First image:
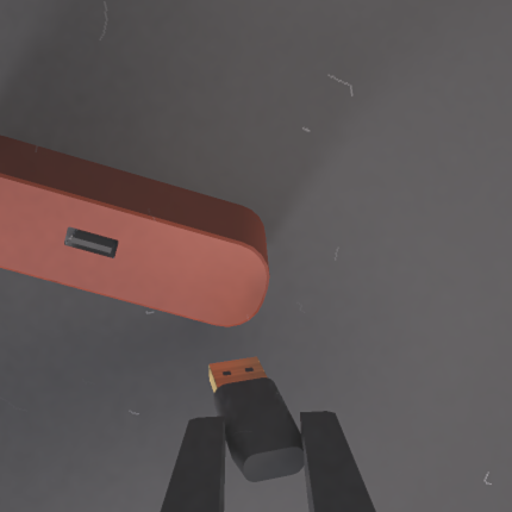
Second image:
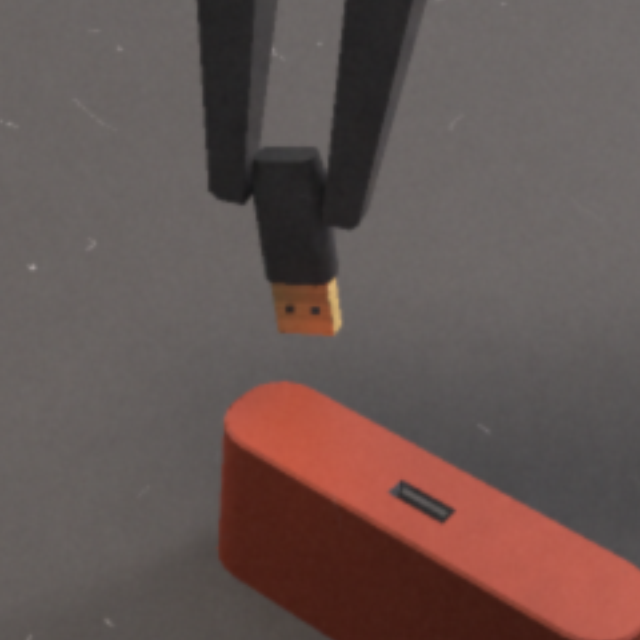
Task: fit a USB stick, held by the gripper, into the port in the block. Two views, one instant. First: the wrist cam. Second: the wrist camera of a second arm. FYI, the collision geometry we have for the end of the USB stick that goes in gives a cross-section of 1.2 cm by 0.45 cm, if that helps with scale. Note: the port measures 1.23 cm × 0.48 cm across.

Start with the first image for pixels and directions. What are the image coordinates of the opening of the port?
[91, 242]

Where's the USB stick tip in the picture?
[233, 367]

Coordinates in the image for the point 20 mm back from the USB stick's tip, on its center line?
[252, 413]

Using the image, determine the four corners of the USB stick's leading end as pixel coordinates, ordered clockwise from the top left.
[208, 363], [257, 355], [257, 372], [209, 380]

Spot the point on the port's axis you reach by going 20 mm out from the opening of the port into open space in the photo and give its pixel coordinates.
[71, 270]

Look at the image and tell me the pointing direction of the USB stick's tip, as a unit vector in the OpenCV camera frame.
[-0.26, -0.33, 0.91]

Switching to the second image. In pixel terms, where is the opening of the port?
[421, 501]

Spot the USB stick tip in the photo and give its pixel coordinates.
[309, 329]

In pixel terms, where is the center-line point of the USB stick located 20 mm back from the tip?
[297, 239]

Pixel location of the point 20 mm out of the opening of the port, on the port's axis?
[437, 419]

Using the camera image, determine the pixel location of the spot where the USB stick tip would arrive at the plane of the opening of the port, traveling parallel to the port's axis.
[306, 360]

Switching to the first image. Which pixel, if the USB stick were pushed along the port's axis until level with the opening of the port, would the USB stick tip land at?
[233, 353]

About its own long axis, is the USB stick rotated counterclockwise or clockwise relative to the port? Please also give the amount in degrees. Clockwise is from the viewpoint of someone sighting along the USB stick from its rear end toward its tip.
19.2 degrees counterclockwise

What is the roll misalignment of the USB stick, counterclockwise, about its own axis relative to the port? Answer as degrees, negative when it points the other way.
+19.2

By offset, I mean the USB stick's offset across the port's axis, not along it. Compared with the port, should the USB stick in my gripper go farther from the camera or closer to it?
It should go closer to the camera.

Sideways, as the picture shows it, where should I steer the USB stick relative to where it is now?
Further left

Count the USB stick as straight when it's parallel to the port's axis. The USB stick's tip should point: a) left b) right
b
